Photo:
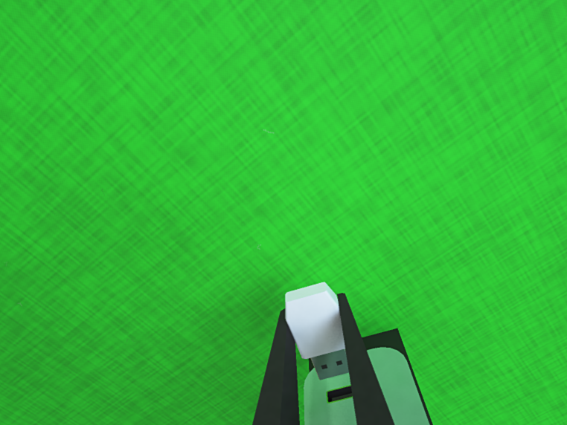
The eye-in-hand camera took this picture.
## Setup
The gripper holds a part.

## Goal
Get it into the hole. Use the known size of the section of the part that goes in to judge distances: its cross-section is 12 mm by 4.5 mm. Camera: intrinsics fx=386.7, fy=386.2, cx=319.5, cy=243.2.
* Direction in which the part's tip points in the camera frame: [0.28, 0.85, 0.44]
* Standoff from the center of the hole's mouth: 11 mm
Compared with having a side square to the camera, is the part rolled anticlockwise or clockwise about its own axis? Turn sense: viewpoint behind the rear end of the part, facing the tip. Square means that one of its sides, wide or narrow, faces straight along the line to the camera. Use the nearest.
Clockwise
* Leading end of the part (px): x=335, y=371
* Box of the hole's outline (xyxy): [327, 383, 361, 402]
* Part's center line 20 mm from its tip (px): x=319, y=328
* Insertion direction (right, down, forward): [0.28, 0.85, 0.44]
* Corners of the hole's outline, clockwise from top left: x=327, y=391, x=359, y=383, x=361, y=394, x=328, y=402
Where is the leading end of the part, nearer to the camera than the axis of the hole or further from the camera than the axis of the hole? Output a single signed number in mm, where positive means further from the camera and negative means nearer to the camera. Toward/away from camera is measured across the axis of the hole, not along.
0
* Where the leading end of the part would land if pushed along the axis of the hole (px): x=343, y=393
